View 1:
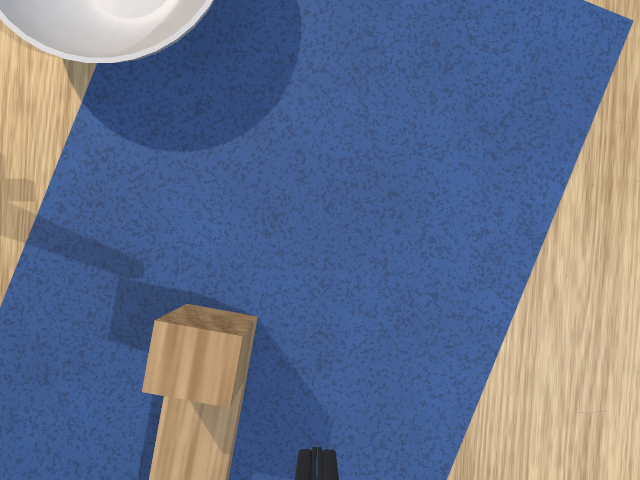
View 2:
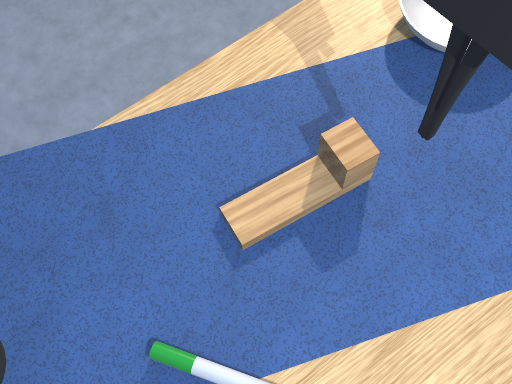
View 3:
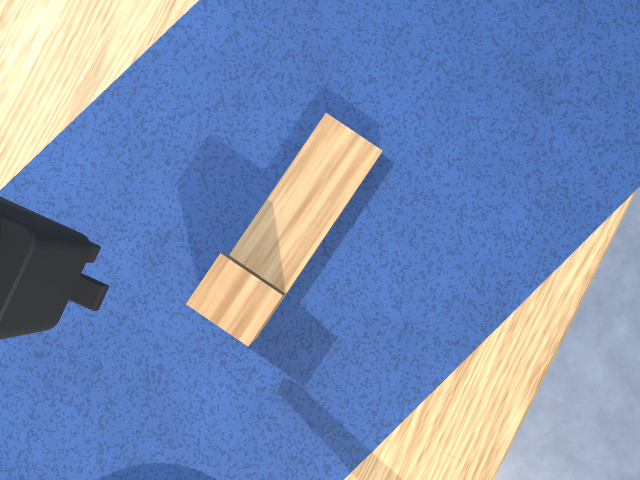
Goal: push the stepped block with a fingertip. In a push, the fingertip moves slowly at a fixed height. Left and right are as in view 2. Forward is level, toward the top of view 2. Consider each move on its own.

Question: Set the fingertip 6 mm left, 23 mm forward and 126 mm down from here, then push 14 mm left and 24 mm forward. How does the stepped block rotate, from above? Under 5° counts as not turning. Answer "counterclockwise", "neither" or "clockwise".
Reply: counterclockwise

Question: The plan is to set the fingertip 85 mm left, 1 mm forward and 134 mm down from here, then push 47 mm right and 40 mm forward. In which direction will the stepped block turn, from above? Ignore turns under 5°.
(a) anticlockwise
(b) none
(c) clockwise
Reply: a

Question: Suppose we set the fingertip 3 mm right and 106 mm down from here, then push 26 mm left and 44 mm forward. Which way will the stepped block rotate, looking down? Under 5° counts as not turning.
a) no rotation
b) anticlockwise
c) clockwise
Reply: b
